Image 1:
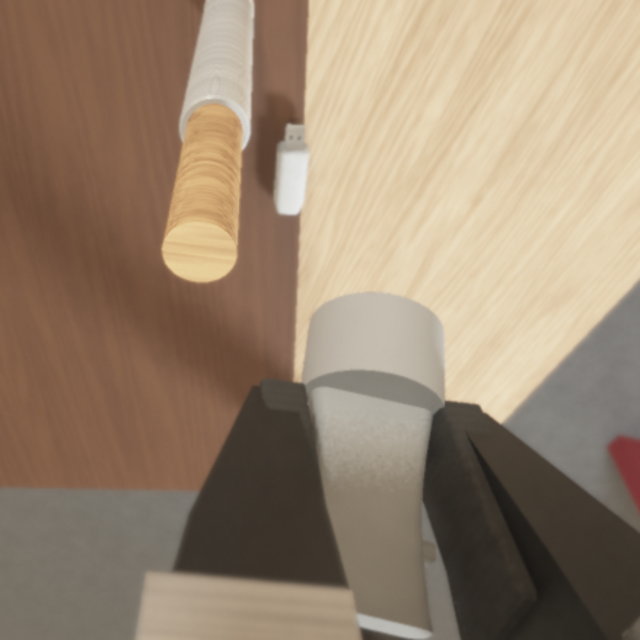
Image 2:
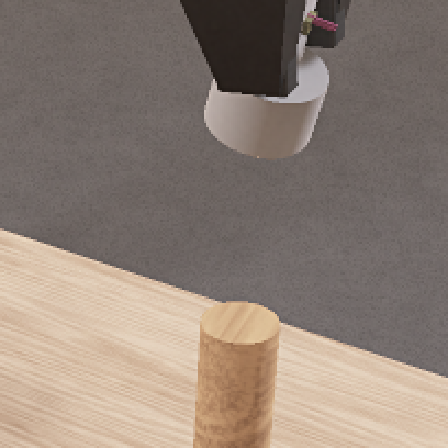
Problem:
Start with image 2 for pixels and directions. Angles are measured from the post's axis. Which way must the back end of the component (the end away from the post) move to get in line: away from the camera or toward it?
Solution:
Away from the camera
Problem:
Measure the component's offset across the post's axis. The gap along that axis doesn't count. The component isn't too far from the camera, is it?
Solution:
Yes, it is.
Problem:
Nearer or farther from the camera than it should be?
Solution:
farther
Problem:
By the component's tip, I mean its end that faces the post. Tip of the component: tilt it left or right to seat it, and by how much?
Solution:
Right by 11°
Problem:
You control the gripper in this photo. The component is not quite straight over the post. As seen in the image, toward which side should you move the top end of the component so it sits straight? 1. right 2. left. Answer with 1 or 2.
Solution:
2
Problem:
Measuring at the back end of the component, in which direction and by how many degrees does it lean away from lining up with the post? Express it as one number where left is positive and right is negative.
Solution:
-11°
